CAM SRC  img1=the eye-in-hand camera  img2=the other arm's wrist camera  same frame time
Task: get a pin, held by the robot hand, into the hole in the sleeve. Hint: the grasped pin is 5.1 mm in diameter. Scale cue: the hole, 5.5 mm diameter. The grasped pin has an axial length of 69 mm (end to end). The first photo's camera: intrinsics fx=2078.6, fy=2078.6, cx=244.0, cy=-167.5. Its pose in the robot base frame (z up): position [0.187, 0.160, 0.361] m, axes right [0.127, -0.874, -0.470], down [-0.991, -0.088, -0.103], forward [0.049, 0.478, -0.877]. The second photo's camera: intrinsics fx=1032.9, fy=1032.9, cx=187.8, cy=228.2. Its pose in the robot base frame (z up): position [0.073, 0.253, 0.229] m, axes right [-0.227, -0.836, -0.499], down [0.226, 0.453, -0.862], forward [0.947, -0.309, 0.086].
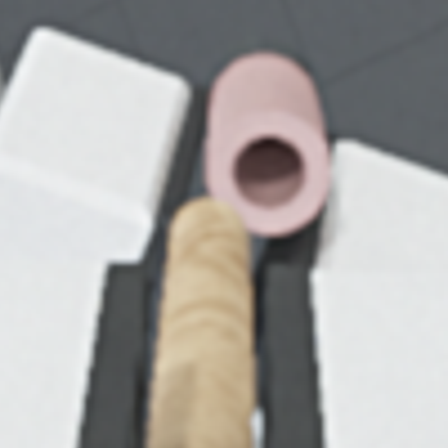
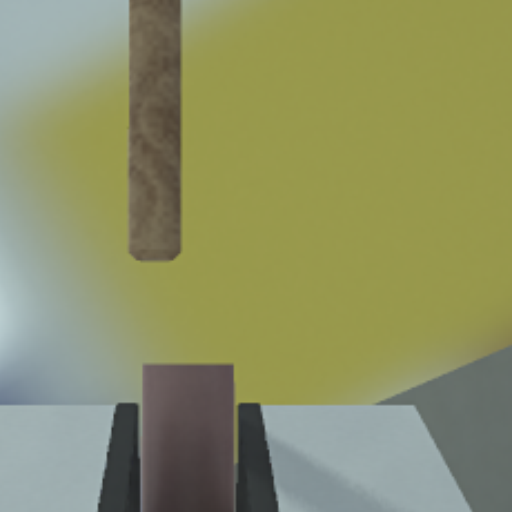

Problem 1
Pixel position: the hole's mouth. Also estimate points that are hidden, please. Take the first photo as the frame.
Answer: (269, 172)

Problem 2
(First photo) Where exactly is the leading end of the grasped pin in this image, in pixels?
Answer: (210, 234)

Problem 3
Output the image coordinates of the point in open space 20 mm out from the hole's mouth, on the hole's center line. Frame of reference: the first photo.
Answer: (275, 242)

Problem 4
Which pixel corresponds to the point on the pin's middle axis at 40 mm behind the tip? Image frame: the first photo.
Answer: (201, 442)

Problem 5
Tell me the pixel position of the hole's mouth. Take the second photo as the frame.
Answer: (188, 364)

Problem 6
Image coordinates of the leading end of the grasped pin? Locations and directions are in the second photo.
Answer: (154, 259)

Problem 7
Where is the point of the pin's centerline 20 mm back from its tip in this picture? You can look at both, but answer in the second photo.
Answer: (155, 54)

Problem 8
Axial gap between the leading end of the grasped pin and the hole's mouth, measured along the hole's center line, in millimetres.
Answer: 9.8 mm

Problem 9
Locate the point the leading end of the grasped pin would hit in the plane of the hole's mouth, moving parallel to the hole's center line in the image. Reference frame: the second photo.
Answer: (154, 364)

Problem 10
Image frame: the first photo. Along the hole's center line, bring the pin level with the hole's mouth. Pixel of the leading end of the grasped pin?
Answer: (211, 200)

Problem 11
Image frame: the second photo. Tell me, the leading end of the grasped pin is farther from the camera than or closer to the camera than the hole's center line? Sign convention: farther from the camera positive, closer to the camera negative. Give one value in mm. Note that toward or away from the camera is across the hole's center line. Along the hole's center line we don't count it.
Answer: -3.3

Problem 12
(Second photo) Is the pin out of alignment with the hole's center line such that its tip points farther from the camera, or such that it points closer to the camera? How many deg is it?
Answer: 0°
